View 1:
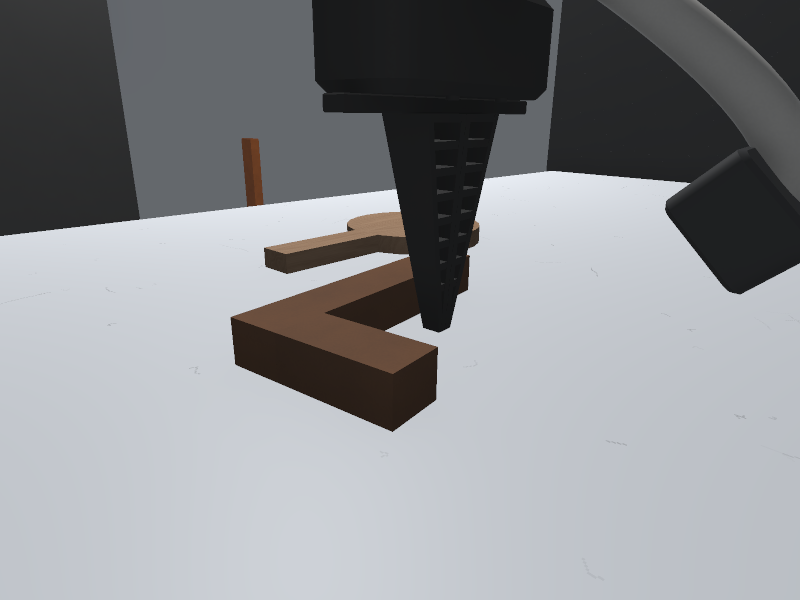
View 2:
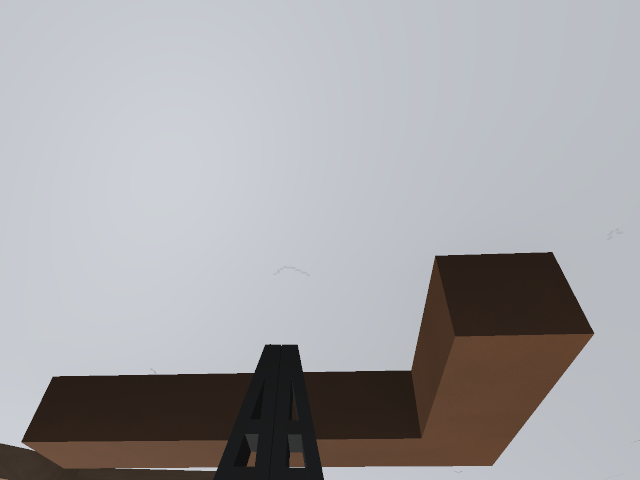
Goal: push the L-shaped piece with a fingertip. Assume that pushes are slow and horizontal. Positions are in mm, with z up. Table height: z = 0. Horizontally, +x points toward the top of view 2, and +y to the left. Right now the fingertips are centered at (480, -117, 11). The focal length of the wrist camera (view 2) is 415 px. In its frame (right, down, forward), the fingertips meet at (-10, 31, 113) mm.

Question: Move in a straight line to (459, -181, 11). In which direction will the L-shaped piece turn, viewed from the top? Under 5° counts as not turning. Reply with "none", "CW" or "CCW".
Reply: CW

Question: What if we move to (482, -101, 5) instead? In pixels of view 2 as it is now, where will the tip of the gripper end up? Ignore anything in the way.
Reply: (229, 330)

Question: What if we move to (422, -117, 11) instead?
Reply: (292, 431)
